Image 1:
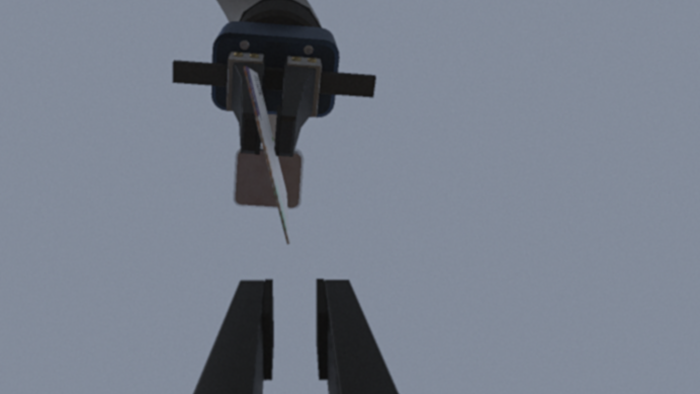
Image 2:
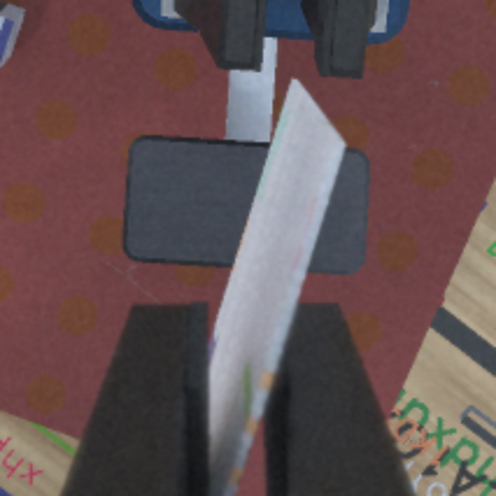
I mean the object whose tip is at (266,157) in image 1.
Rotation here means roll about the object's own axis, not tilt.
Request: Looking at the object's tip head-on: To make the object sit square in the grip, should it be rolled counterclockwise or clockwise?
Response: clockwise
